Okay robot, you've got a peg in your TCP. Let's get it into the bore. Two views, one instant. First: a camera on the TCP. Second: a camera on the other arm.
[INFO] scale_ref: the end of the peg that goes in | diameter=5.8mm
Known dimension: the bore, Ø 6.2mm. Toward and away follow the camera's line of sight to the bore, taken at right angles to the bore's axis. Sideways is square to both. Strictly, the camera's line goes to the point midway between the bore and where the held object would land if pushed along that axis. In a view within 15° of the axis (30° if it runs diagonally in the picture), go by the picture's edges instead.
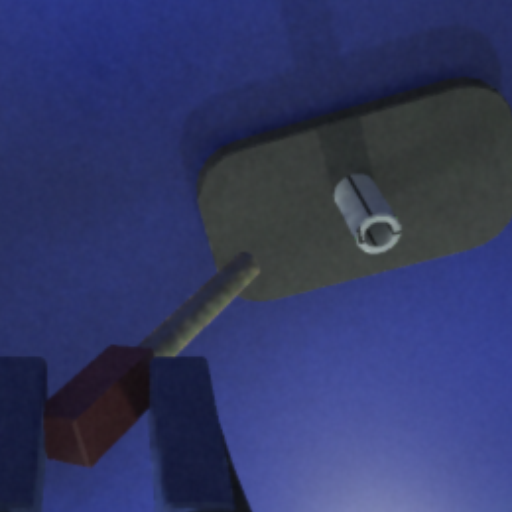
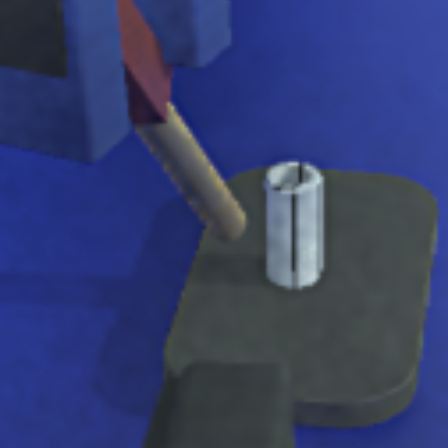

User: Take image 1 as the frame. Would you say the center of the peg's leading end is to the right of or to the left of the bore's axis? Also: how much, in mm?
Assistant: left, 26 mm
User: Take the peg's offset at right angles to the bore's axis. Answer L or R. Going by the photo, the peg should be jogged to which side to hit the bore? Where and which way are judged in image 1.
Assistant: R
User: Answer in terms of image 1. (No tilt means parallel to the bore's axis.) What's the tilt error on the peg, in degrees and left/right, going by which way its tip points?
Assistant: 31° right
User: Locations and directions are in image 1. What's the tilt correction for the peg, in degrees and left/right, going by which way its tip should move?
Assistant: 31° left
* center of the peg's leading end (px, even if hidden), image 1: (248, 263)
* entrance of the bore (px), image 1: (378, 234)
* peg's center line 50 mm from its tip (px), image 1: (107, 396)
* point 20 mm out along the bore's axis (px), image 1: (408, 286)
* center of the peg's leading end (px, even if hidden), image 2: (229, 225)
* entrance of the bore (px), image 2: (293, 175)
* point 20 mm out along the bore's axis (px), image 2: (292, 68)
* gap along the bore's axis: 7 mm
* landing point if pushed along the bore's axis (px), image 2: (230, 264)
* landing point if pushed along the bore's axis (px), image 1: (243, 245)
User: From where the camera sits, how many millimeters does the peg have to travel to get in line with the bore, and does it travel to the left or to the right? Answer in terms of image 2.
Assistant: 10 mm, to the right
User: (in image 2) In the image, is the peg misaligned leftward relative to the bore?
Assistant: Yes
